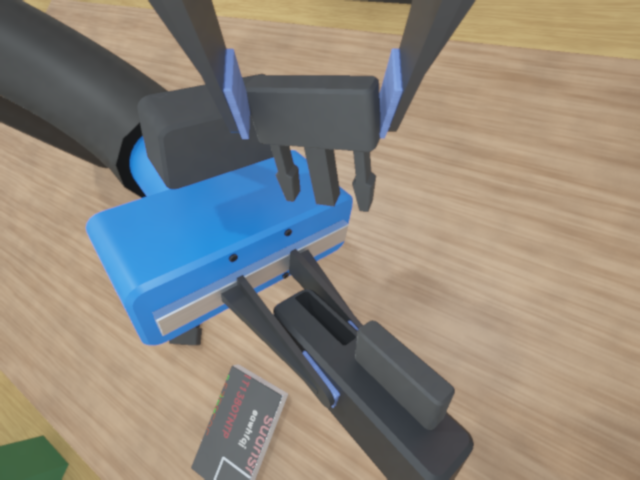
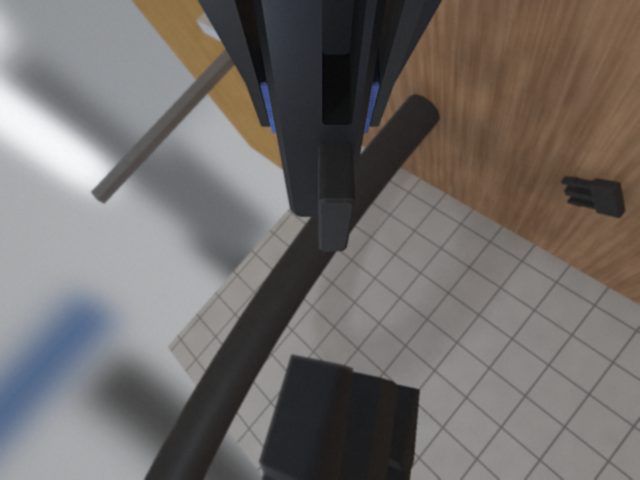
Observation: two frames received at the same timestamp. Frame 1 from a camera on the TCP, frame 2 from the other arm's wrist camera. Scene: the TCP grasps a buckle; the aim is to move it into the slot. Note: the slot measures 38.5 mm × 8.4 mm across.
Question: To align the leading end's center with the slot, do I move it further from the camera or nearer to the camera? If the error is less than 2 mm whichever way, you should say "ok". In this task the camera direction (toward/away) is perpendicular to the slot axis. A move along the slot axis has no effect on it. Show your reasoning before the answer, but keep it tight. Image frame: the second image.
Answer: The second image: leading end at (368, 375), slot at (340, 68)
The first image: leading end at (328, 200), slot at (323, 316)
Let g be the gap along the axis, d the offset away from the second image's camera, and s the offset to the right in the second image
s ≈ 3.1 mm
In the second image it looks 43.5 mm out along the axis: 0.68 g + 0.73 d - 0.02 s = 43.5
In the first image it looks 44.1 mm out along the axis: 0.64 g - 0.54 d + 0.55 s = 44.1
Solving: g = 65.3 mm, d = -1.1 mm
So: ok
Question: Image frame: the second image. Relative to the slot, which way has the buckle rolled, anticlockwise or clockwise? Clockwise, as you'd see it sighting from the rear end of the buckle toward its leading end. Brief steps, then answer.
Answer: Across its leading end, its midline runs from (346, 370) to (391, 380)
Matched to the slot, that would run from (344, 369) to (392, 380)
So it's rolled about 29° anticlockwise
So: anticlockwise
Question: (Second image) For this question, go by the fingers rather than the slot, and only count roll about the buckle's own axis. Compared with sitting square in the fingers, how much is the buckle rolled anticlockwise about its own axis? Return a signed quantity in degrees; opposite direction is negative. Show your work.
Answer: Across its leading end, its midline runs from (346, 370) to (391, 380)
Square in the fingers, that would run from (351, 372) to (386, 378)
So it's rolled about 22° clockwise
So: -22
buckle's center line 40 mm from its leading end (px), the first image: (310, 101)
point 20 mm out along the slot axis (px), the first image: (324, 287)
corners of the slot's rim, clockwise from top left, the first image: (293, 297), (306, 290), (357, 337), (343, 346)
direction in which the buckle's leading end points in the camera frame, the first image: [0.15, 0.68, 0.72]
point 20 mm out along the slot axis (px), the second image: (342, 141)
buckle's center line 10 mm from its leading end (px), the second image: (356, 446)
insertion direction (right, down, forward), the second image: [0.00, -0.93, 0.37]
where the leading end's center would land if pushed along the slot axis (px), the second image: (353, 62)
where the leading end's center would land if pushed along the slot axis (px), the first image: (326, 311)
